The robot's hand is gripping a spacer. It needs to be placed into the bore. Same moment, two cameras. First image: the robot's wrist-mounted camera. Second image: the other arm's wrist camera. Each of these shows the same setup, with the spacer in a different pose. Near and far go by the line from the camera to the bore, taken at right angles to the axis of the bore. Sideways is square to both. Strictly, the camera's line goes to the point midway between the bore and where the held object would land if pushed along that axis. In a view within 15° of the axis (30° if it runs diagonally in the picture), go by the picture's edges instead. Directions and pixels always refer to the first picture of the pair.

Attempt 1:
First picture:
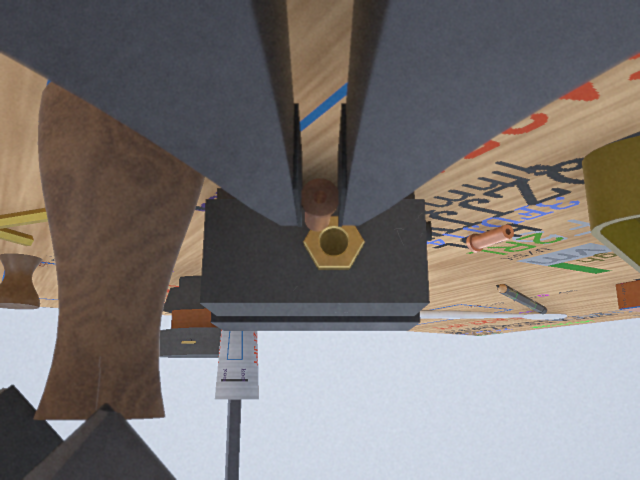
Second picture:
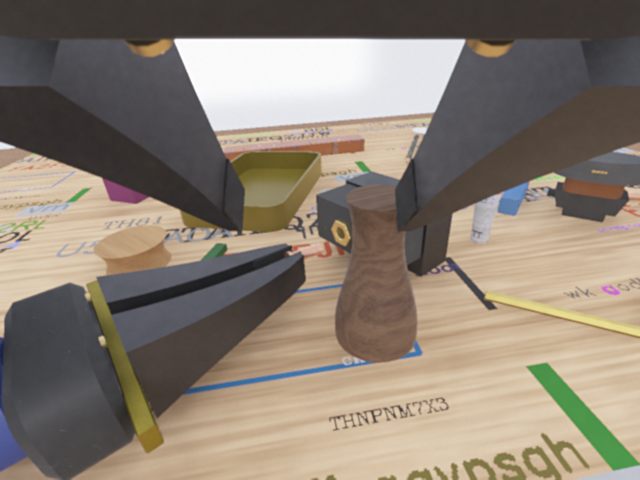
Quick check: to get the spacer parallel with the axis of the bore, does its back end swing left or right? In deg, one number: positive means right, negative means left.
-2
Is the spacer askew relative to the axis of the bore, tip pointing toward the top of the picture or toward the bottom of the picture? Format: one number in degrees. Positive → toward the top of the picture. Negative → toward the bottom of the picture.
4
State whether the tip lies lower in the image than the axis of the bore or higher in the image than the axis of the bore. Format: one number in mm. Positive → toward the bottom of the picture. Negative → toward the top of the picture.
-0.4

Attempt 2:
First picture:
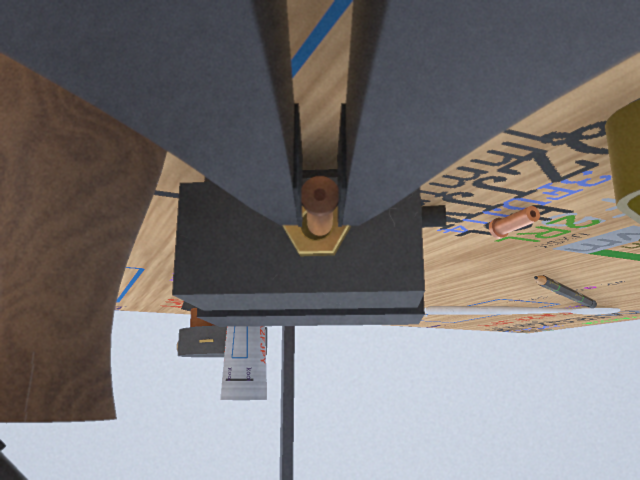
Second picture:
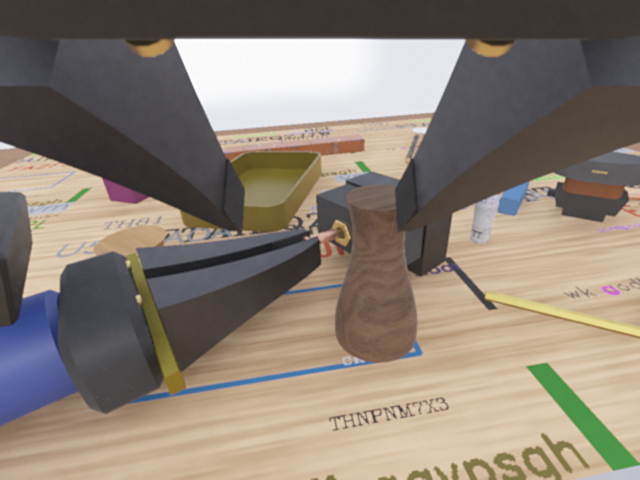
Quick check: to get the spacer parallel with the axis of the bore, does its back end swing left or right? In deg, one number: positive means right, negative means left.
-5
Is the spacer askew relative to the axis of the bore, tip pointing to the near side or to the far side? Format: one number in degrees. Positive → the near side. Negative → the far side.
-2
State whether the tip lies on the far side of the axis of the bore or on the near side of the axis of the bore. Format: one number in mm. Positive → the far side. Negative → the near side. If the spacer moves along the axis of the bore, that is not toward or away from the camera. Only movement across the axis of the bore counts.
-1.2

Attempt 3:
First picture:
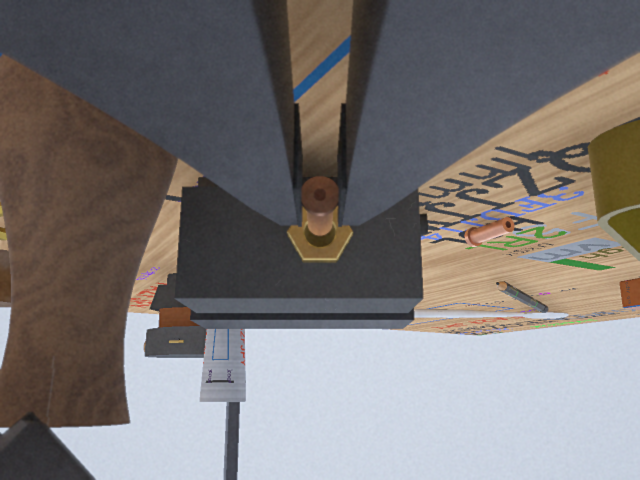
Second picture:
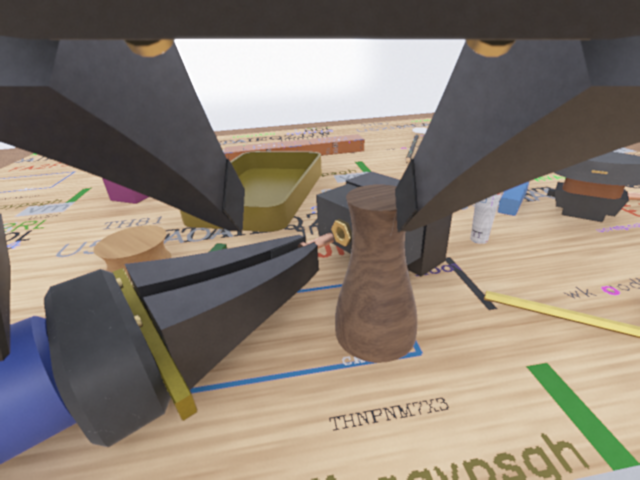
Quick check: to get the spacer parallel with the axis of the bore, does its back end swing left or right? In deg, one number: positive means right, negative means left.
0
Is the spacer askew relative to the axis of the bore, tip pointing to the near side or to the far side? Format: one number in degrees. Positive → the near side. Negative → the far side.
0
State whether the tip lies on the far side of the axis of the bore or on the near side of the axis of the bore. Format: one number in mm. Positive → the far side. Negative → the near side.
0.0

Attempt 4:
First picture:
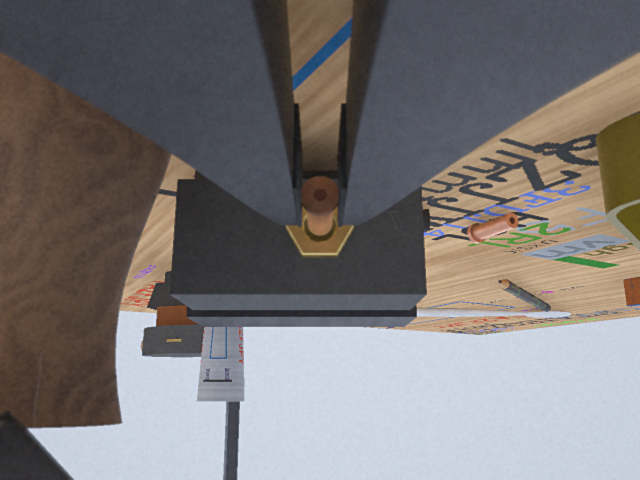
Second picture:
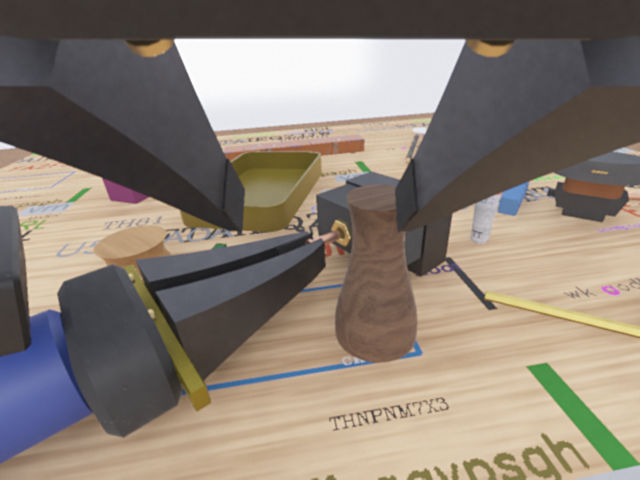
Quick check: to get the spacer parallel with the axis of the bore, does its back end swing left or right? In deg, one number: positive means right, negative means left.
0
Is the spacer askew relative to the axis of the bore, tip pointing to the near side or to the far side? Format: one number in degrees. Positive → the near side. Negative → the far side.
0
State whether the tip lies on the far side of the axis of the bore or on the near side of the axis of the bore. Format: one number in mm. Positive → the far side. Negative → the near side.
-0.2

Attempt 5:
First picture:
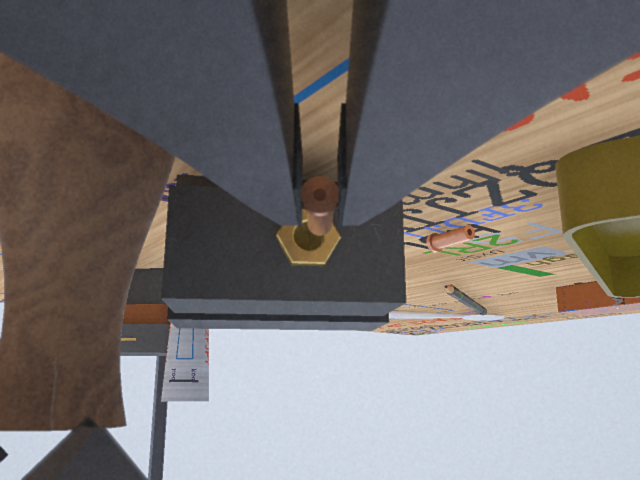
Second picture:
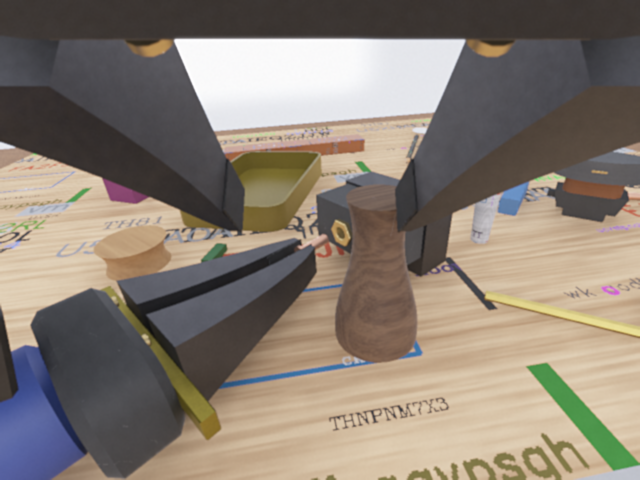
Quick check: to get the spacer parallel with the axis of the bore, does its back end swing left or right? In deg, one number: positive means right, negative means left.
7
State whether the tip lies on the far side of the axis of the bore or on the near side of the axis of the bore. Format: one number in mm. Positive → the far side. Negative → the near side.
0.9
